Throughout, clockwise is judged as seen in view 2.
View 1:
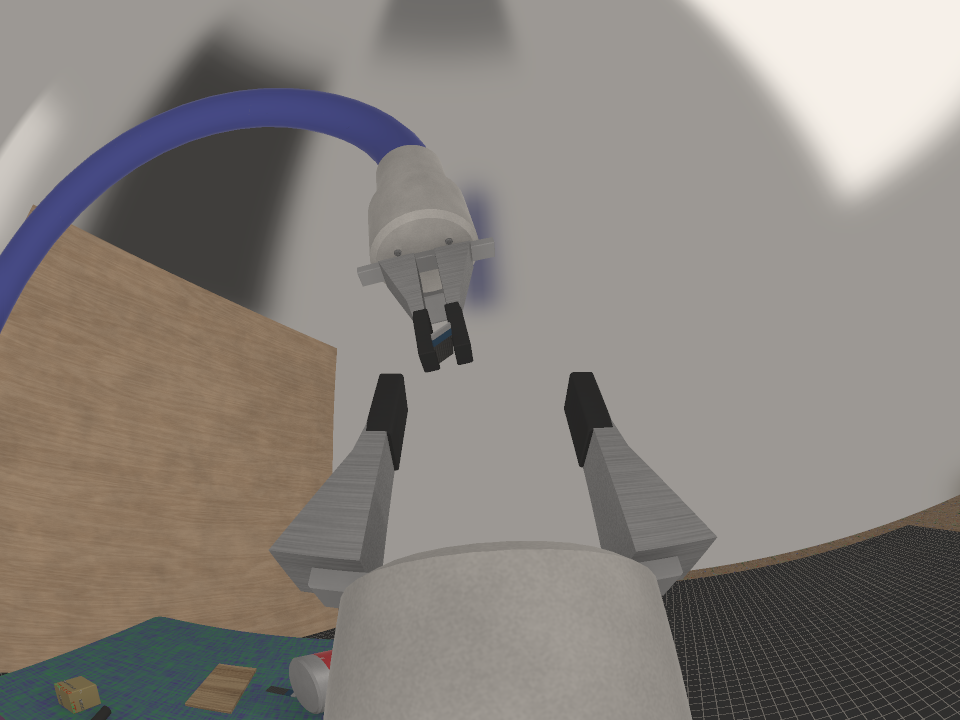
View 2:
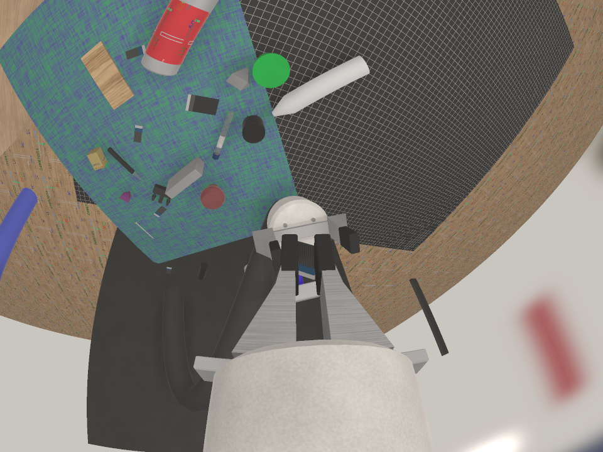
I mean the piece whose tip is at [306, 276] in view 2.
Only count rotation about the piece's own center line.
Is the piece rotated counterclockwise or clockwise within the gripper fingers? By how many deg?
28° clockwise

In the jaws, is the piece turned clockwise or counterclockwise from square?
clockwise
